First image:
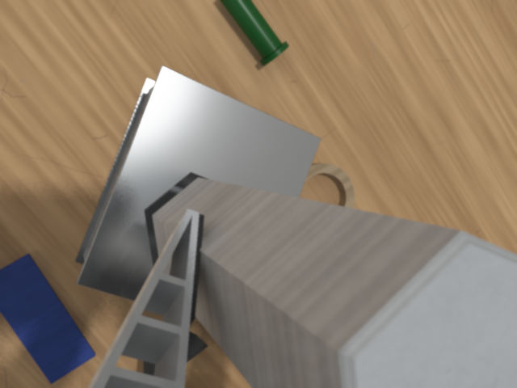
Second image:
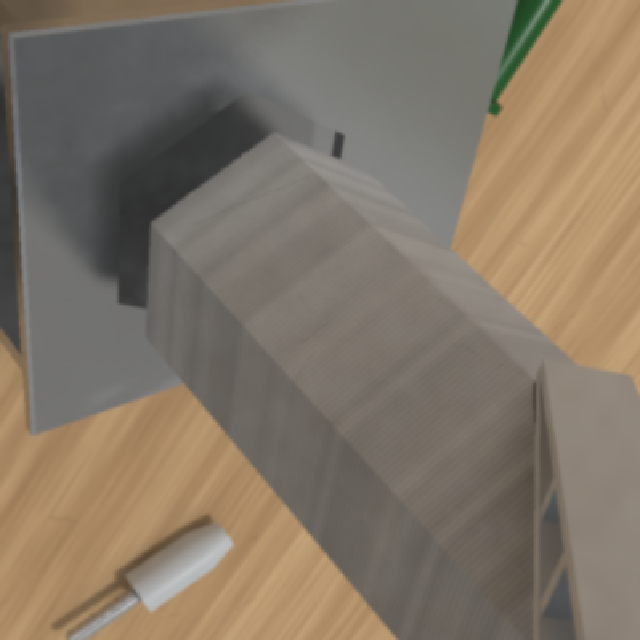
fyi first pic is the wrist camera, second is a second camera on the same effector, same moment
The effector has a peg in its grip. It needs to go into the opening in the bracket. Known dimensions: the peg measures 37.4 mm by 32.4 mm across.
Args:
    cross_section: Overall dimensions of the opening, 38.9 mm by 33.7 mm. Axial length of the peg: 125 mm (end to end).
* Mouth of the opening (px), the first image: (199, 229)
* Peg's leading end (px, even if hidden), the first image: (205, 233)
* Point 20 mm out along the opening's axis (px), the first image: (214, 239)
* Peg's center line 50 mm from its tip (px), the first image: (256, 264)
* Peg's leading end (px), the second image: (253, 246)
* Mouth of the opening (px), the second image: (234, 217)
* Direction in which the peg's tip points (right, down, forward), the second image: [-0.65, -0.63, 0.42]
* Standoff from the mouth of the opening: 5.5 mm
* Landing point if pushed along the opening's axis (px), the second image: (232, 223)
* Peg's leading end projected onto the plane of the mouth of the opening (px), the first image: (201, 231)
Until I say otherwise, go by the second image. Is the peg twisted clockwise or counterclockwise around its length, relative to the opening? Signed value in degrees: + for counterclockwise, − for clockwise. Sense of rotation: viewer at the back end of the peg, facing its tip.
0
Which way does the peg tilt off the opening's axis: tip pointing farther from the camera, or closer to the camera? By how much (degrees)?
Closer, 1°
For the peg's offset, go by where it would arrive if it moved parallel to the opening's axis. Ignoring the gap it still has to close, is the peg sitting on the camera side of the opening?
No
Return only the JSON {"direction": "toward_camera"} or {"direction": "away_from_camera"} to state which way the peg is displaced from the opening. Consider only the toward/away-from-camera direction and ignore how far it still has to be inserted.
{"direction": "away_from_camera"}
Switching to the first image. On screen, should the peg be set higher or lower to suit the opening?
higher
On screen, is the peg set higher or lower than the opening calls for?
lower
